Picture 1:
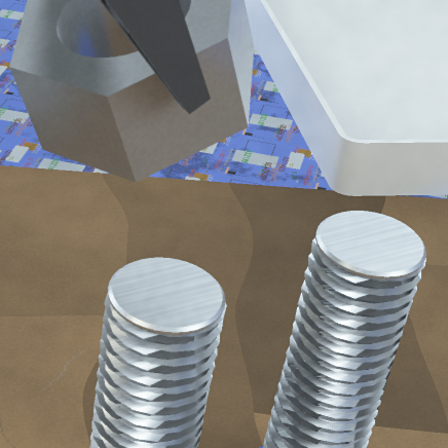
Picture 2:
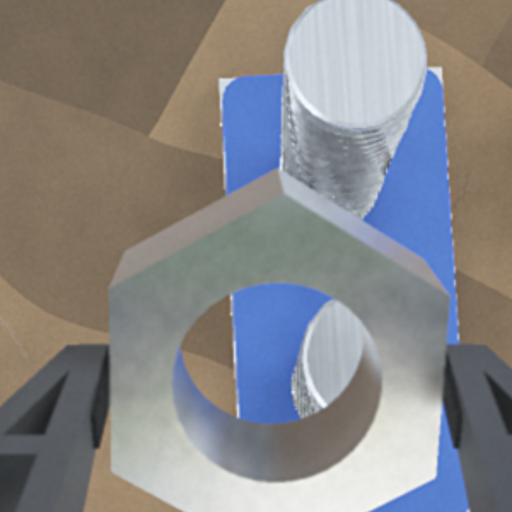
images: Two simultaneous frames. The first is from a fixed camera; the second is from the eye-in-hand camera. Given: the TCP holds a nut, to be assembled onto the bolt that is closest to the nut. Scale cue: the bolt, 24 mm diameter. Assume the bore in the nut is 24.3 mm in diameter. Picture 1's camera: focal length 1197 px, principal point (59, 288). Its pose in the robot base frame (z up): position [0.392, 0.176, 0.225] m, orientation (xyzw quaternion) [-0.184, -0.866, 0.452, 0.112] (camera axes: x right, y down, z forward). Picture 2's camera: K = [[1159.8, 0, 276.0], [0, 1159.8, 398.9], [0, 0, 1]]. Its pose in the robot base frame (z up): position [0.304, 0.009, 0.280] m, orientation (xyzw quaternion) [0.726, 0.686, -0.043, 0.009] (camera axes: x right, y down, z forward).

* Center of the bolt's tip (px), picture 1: (167, 291)
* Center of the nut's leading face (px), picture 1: (149, 99)
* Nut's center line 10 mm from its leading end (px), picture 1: (136, 57)
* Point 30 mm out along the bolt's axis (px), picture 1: (186, 161)
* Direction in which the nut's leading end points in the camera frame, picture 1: [0.28, 0.64, 0.72]
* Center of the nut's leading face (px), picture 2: (272, 337)
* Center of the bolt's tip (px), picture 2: (374, 357)
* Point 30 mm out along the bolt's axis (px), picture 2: (394, 338)
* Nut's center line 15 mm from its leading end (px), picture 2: (275, 371)
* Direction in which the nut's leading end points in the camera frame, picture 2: [-0.03, -0.33, 0.94]
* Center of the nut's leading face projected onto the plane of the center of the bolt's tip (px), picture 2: (271, 358)
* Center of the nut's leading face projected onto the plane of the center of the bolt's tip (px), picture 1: (131, 242)
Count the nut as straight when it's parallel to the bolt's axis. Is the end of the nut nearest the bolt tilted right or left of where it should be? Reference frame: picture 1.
right
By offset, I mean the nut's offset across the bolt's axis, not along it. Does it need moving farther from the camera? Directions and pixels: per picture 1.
No.
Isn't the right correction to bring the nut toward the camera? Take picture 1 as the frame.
Yes
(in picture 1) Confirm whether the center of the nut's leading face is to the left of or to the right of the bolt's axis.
Left
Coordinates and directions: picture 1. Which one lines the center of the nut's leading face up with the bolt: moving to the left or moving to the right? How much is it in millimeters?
8.4 mm right
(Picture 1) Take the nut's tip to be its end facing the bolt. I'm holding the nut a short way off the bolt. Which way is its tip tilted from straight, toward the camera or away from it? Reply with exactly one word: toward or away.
away
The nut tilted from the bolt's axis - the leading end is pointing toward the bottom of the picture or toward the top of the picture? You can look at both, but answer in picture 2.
Up
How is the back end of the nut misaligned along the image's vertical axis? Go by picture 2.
Tilted down
